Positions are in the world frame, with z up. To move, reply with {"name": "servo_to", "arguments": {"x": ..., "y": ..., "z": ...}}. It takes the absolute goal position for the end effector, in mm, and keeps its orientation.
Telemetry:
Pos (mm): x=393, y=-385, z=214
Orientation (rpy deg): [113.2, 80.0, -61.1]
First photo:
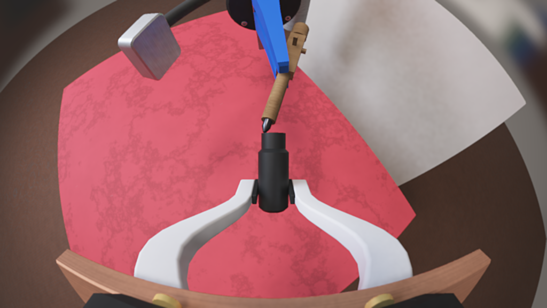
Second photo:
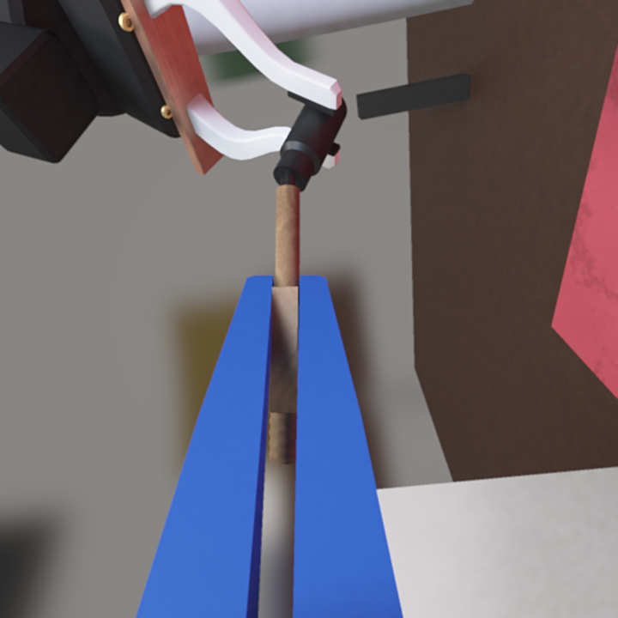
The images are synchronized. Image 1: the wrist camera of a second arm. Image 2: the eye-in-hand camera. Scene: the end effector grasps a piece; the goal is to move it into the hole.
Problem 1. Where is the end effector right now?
x=393, y=-385, z=214
